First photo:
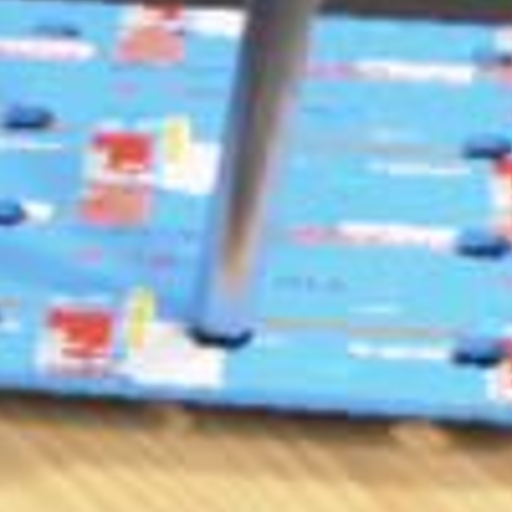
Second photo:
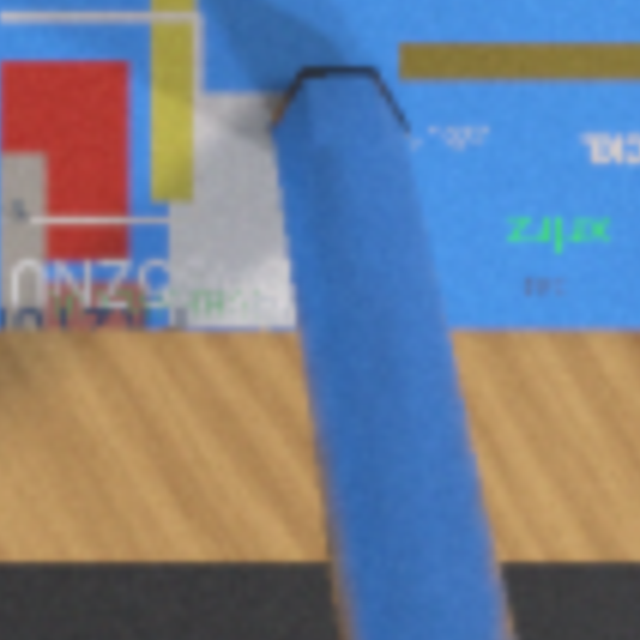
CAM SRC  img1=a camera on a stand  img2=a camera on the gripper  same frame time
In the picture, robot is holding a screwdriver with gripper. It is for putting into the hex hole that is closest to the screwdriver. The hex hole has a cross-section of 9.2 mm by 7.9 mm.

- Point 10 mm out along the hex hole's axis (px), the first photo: (223, 261)
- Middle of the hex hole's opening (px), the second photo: (338, 127)
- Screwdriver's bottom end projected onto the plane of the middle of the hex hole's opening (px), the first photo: (221, 332)
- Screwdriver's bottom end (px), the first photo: (221, 320)
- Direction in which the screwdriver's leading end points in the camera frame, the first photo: [-0.14, 0.82, 0.56]
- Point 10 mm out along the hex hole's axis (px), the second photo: (330, 187)
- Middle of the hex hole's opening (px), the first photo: (220, 334)

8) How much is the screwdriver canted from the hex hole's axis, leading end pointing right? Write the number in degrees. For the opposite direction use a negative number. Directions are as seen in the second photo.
-8

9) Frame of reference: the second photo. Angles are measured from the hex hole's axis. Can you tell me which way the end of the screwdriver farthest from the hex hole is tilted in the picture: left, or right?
Right
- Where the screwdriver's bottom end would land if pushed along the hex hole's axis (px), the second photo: (338, 117)
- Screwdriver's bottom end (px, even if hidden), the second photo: (337, 127)

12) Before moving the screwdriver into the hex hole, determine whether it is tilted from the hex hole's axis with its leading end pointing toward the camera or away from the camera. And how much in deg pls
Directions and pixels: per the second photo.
Toward, 5 degrees

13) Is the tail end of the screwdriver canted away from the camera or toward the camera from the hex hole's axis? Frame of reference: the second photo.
Away

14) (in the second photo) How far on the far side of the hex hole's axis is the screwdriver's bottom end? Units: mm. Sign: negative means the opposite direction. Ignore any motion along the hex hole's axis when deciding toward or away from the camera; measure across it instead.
-0.6
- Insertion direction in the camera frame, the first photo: [-0.03, 0.89, 0.46]
